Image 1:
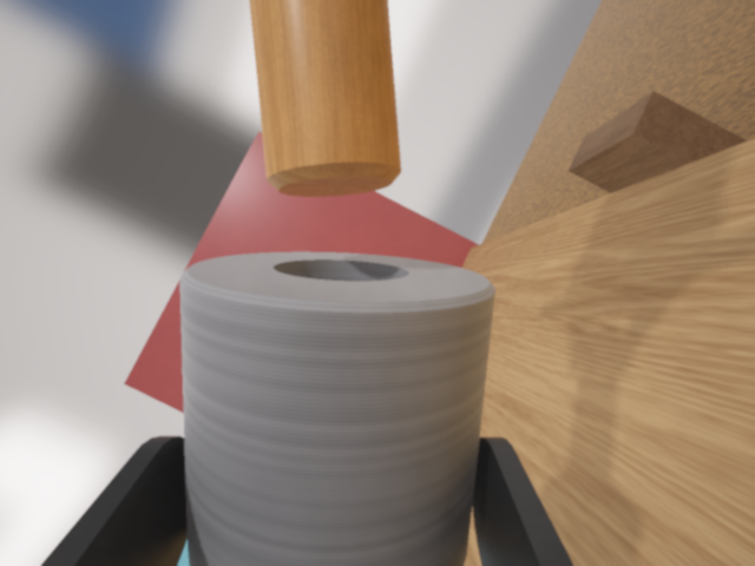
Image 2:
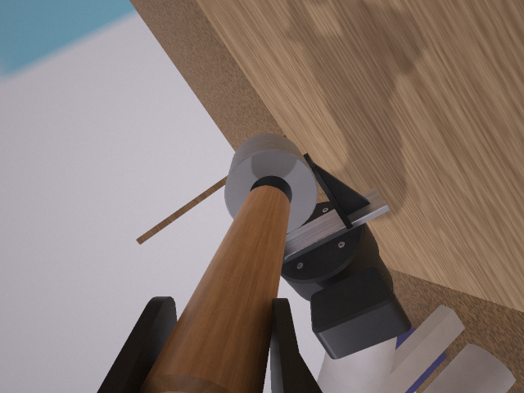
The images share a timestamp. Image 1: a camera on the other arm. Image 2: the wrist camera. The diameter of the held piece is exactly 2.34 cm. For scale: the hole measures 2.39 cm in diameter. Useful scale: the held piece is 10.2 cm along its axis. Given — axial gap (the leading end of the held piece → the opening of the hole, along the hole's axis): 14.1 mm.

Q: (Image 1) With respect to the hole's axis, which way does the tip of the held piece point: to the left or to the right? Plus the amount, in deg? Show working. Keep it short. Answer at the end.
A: Tip at (336,187)
20 mm back along its center line: (325,71)
If it were straight, that would be at (340,65)
The difference has a component of 15.0 px to the left
At about 5.92 px/mm, that's 15.0 / 5.92 = 2.5 mm
Its rear end leans asin(2.5 / 20) = 7° that way, so its tip points to the right
Final answer: right, 7°

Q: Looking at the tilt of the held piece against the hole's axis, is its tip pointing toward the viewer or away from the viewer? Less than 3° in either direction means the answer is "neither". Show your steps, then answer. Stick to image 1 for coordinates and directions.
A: If it were straight, the held piece would be seen about 92° from end-on
It's seen about 99° from end-on
Its rear end leans 99 - 92 = 7° away from the viewer, so its tip points toward the viewer
Final answer: toward

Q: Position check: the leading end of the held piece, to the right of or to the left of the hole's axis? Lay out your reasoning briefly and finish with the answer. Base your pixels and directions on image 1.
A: Tip at (336,187), hole at (342,268)
Gap along the axis ≈ 14.1 mm
Pushed straight in, it lands at (333,266)
Its miss has a component of 9.0 px to the left
Scale that way ≈ 5.58 px/mm
Offset = 9.0 / 5.58 = 1.6 mm
Final answer: left

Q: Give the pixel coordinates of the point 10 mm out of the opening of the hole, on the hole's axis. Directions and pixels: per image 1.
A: (344,211)

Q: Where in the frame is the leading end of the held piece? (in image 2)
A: (267,206)

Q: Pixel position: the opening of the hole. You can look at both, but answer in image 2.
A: (270,196)

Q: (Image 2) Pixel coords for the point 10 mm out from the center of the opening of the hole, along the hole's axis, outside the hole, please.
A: (271,203)

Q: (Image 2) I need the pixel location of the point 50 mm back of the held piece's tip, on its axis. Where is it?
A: (248,262)

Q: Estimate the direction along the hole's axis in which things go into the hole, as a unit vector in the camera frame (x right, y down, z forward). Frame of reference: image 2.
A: [-0.01, -0.38, 0.93]

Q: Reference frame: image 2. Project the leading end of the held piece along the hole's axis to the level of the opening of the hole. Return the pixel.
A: (266,195)

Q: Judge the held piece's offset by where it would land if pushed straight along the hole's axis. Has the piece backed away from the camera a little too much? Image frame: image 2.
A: No

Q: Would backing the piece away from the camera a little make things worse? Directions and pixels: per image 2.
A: No
